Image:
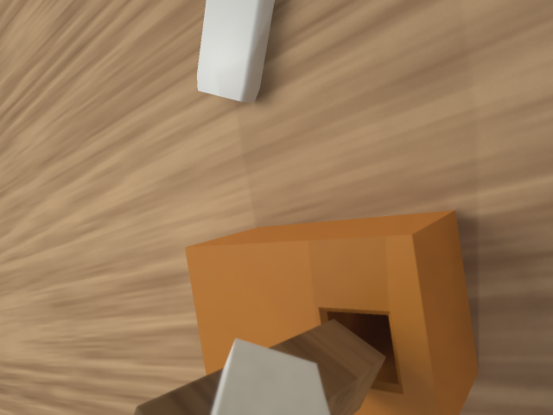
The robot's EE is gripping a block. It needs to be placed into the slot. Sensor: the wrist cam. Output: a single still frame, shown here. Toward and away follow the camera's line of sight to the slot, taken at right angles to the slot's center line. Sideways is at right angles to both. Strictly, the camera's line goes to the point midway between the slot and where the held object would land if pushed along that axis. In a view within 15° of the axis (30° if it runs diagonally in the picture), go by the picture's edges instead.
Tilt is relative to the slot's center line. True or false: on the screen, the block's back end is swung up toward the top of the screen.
True
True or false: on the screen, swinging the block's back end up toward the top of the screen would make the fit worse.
True
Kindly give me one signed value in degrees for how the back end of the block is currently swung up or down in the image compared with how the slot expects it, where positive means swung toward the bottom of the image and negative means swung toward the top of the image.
-5°
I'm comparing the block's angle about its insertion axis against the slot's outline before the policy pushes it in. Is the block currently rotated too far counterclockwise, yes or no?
No.
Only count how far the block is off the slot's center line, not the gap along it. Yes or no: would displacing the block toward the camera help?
Yes
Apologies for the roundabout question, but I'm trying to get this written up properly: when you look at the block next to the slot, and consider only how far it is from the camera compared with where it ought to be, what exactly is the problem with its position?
It's too far from the camera
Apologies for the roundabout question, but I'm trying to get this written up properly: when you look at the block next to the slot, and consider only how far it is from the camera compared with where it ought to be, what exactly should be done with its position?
Move it closer to the camera
